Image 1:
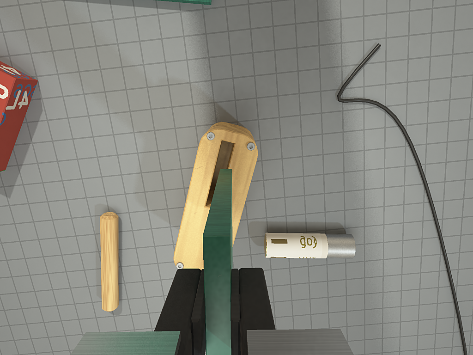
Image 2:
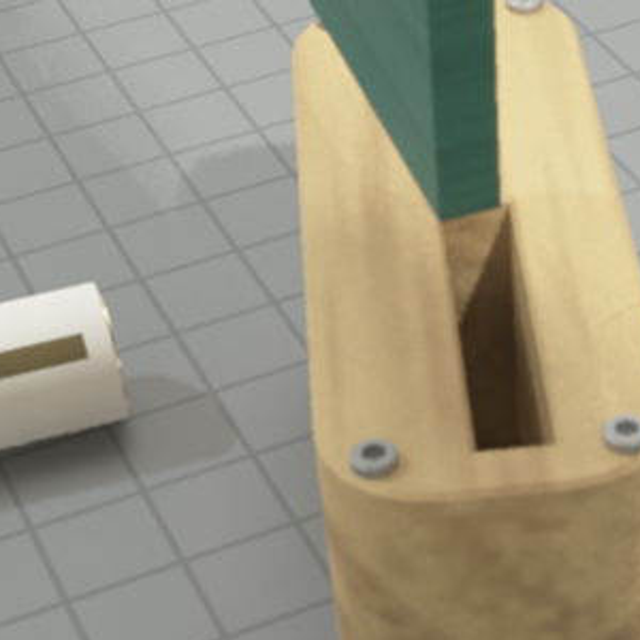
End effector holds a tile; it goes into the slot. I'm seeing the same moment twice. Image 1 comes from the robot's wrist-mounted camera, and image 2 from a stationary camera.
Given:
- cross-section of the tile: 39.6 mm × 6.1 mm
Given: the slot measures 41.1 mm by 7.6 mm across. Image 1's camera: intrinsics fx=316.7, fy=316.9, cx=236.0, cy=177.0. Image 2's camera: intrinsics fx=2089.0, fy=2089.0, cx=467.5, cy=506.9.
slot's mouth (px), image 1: (219, 175)
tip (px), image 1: (226, 205)
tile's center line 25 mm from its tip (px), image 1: (225, 220)
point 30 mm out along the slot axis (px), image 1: (216, 190)
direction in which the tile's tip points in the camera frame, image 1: [-0.01, -0.17, 0.98]
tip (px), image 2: (399, 100)
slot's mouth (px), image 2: (493, 314)
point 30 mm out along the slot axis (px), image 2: (480, 45)
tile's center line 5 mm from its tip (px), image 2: (396, 56)
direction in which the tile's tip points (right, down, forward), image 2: [0.03, 0.70, 0.72]
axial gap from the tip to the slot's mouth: 19 mm
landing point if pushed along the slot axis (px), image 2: (412, 263)
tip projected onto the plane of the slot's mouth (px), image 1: (227, 195)

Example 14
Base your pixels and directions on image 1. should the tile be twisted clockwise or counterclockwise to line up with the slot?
clockwise

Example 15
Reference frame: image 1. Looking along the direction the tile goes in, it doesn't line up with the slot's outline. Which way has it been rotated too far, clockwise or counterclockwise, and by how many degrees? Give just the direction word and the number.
counterclockwise 15

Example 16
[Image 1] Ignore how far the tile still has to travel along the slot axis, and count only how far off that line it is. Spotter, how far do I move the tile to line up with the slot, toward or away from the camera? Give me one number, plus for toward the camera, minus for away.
+11 mm

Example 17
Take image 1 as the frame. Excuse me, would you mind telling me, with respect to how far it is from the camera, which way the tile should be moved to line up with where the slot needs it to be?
Nearer the camera

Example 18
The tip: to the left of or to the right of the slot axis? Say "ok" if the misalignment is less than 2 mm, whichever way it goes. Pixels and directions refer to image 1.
right

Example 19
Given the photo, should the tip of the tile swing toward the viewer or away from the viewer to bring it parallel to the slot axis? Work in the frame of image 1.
toward

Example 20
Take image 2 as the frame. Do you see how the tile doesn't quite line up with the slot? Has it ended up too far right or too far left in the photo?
It's ended up too far left.

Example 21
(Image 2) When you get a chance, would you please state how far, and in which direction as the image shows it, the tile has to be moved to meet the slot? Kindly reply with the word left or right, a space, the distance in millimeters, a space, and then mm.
right 8 mm
